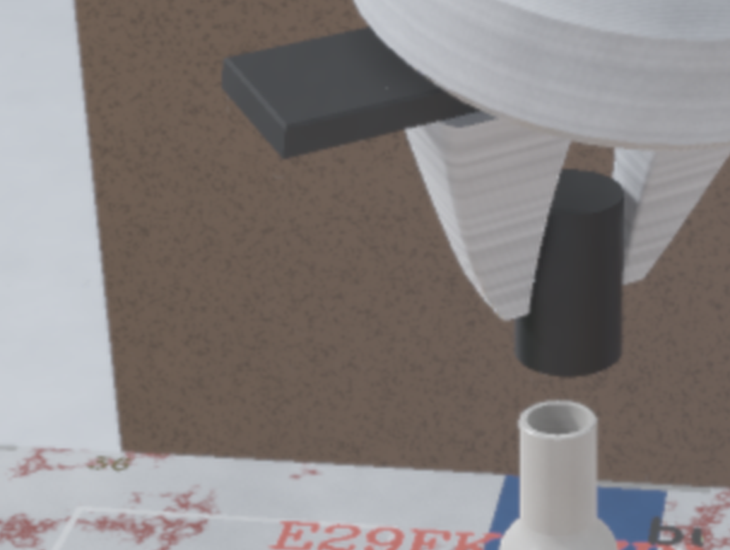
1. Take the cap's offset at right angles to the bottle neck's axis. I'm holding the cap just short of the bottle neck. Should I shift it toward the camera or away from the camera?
I should shift it toward the camera.

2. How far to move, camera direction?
2 mm toward the camera.

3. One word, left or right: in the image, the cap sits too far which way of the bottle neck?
right

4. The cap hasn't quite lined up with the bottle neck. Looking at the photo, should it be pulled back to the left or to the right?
It should be pulled back to the left.

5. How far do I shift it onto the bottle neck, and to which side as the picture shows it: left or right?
2 mm to the left
